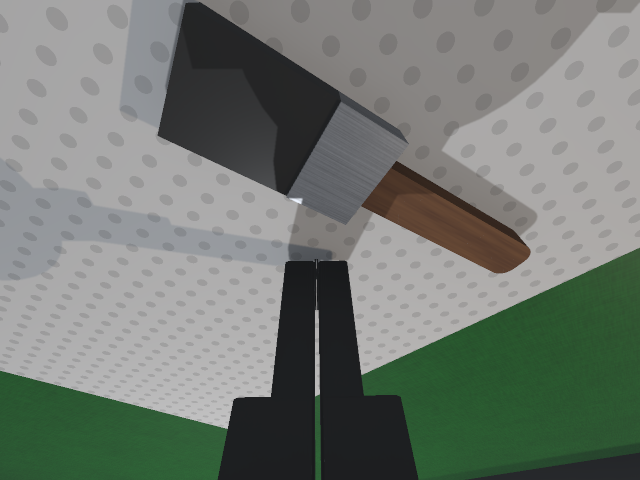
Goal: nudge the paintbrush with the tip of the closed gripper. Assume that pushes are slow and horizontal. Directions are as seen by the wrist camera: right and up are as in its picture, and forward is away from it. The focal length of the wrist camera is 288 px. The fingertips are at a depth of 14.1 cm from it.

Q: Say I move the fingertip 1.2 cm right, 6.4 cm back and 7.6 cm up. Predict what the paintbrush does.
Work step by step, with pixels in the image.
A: The push goes from (316, 266) to (357, 3).
In the image, it goes mostly up.
The center of mass is at (361, 173).
The push's line passes left of the center of mass.
Pushing up, left of the center of mass, turns it clockwise.
Answer: It slides, and turns clockwise by about 30° (seen from above).

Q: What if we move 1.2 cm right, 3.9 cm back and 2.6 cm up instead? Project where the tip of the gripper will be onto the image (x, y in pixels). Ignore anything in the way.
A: (349, 202)

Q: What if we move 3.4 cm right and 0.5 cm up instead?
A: (386, 255)
